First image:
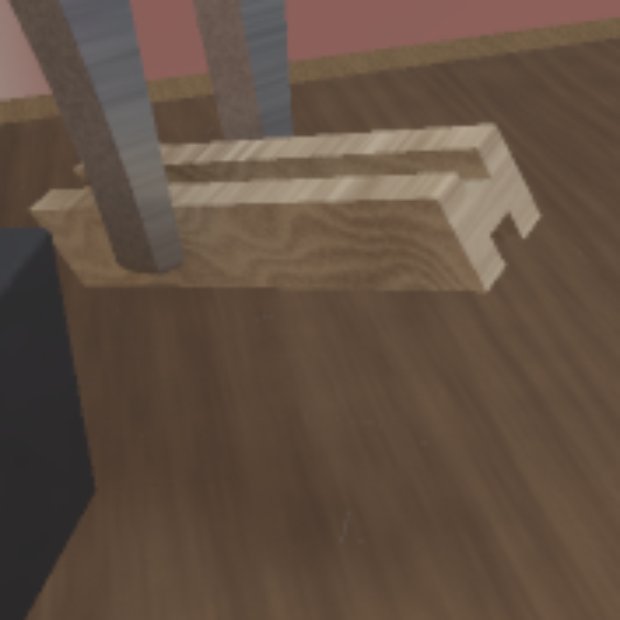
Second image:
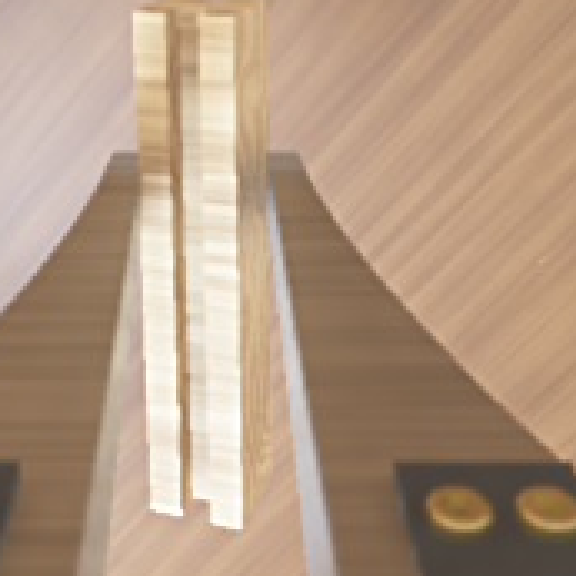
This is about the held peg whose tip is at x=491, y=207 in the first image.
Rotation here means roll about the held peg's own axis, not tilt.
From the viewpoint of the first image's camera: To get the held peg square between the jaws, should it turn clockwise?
yes

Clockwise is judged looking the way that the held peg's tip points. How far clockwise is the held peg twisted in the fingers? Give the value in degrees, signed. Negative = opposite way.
20.9
